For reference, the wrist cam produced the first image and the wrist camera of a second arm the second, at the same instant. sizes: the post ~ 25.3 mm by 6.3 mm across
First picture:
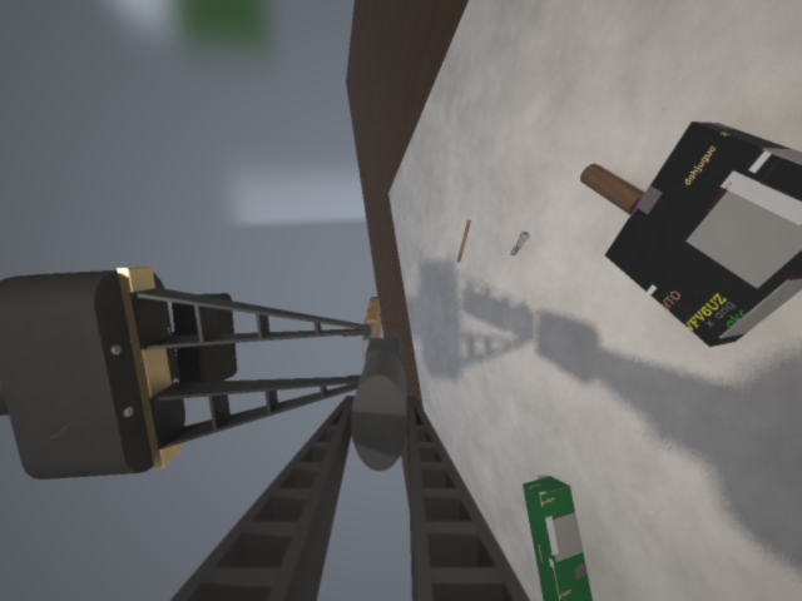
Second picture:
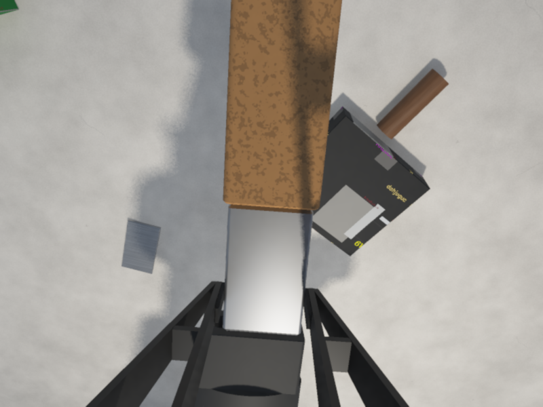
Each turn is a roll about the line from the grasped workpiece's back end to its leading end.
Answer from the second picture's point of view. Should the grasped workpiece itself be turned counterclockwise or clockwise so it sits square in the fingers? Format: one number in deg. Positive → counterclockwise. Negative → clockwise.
0
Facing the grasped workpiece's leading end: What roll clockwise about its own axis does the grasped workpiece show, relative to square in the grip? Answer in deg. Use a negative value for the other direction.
0
